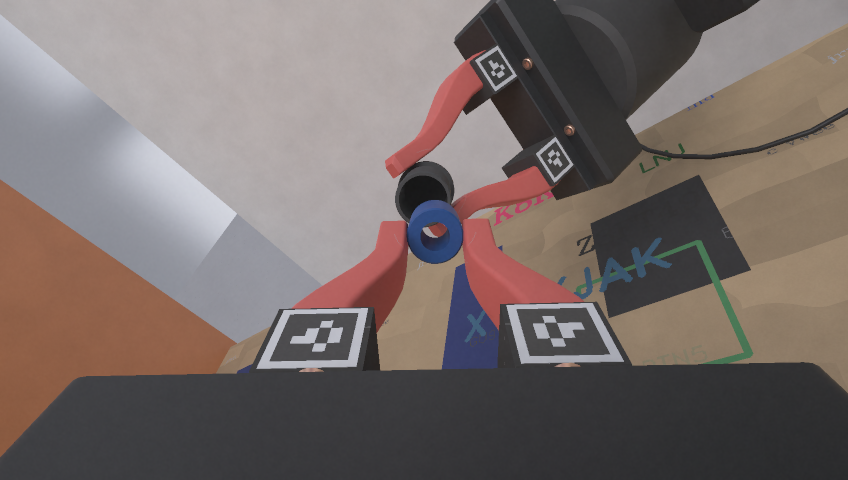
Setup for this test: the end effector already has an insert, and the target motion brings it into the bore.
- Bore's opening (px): (423, 199)
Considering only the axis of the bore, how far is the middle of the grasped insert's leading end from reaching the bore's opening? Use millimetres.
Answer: Unclear from nearly end-on: roughly 3 to 20 mm. A side view would help.
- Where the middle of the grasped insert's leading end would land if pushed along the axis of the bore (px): (435, 214)
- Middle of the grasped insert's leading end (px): (434, 224)
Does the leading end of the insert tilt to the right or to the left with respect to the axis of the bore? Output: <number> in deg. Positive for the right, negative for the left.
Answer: -1
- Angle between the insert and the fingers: 15 deg
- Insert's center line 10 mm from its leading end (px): (435, 230)
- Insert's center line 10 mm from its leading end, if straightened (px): (434, 231)
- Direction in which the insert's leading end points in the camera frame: [0.02, -0.20, 0.98]
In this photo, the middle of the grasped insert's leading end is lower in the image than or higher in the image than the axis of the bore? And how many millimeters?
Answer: 5.3 mm lower
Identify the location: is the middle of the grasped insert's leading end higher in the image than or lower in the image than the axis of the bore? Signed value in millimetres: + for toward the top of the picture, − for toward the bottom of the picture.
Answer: -5.3
